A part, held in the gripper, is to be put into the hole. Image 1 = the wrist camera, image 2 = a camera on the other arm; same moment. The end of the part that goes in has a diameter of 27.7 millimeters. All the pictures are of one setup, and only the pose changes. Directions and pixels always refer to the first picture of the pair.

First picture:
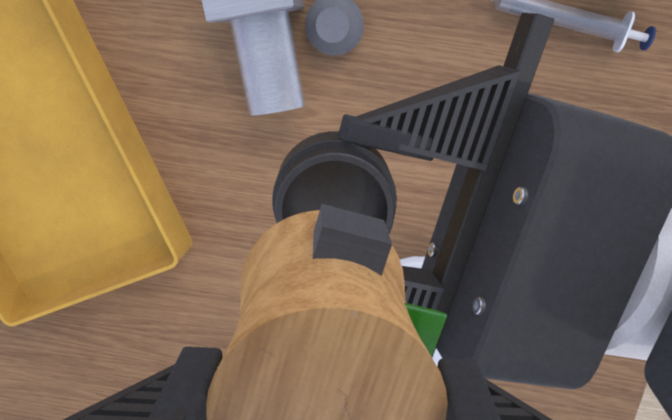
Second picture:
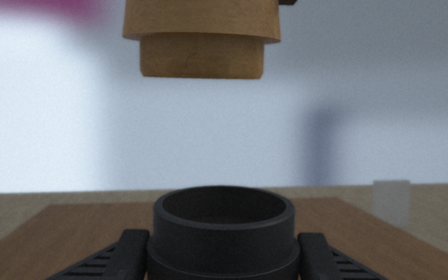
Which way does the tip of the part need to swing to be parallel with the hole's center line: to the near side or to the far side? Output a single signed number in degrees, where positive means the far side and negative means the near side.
0
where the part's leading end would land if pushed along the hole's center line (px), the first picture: [323, 229]

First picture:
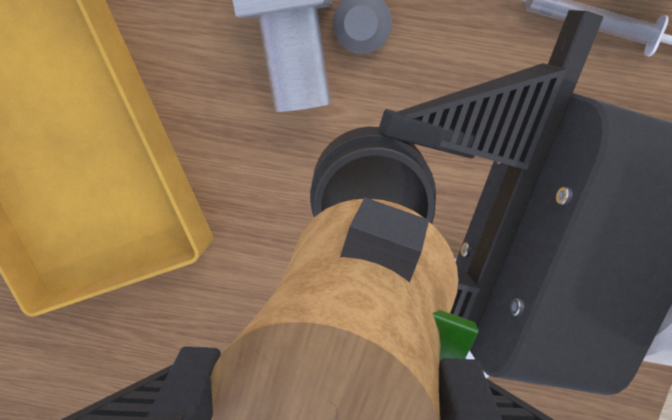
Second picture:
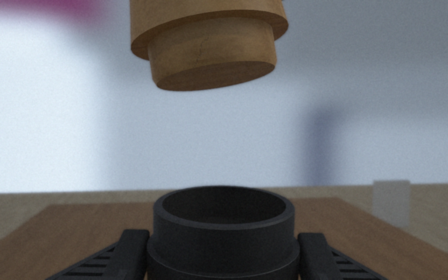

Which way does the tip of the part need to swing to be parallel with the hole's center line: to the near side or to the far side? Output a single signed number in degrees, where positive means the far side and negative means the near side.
5
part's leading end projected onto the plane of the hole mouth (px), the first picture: [373, 216]

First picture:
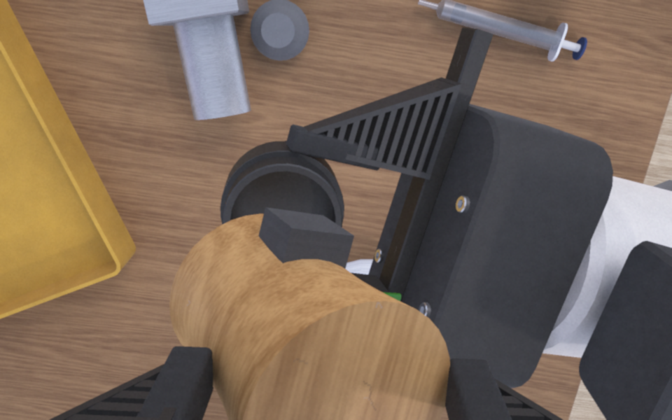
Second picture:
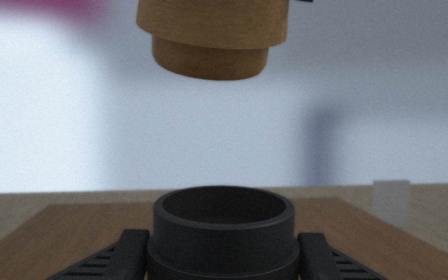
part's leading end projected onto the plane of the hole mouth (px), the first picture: [248, 229]

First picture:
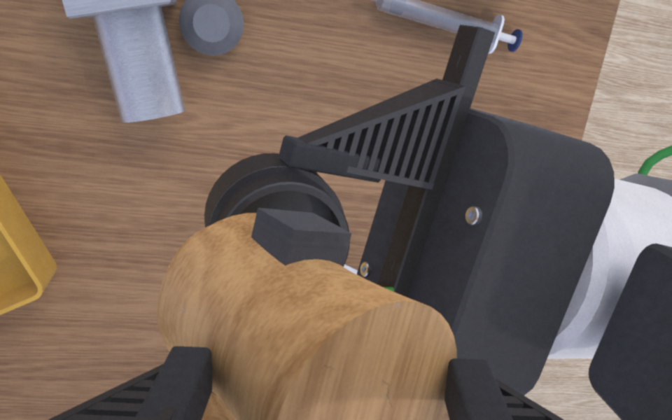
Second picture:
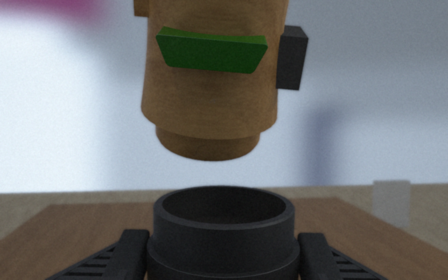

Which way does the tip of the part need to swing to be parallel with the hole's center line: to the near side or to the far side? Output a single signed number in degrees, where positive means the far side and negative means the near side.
7
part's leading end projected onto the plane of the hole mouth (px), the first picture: [218, 255]

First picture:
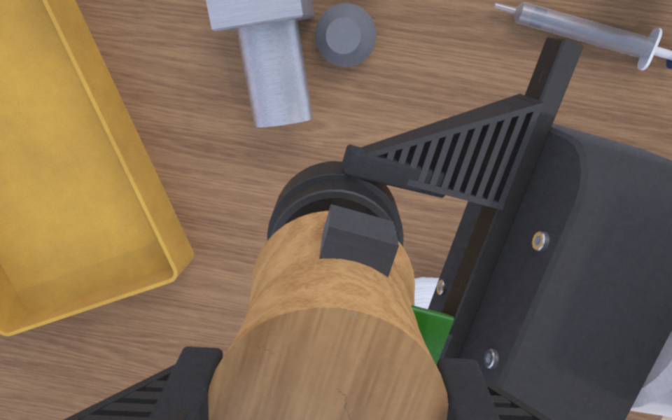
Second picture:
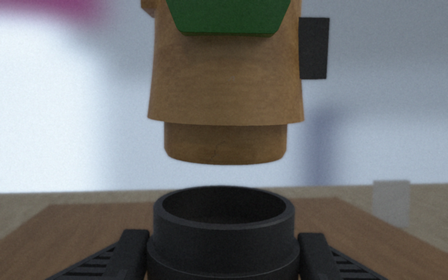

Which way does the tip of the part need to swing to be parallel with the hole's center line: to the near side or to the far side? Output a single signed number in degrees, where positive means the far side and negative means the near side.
0
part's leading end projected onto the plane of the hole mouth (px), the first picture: [334, 253]
